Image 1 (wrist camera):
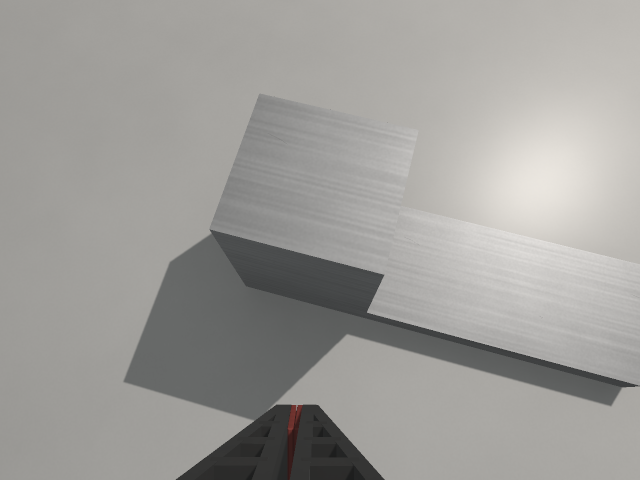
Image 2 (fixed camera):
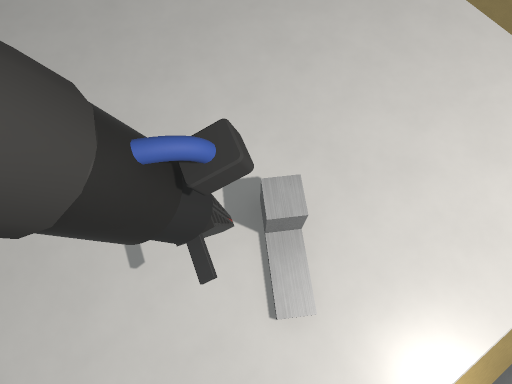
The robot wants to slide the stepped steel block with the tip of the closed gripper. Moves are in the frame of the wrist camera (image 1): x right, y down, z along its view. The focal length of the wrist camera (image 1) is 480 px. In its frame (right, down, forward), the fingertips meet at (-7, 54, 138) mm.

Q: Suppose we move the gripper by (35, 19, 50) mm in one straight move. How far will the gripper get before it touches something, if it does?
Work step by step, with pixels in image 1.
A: Path of the gripper's tip: (297, 429) to (393, 427)
Height above the table: 22 mm to -31 mm
After 25 mm, a finger hits the table at (327, 450).
Answer: About 25 mm

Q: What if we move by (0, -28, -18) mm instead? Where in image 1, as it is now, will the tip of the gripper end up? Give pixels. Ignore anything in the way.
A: (293, 345)
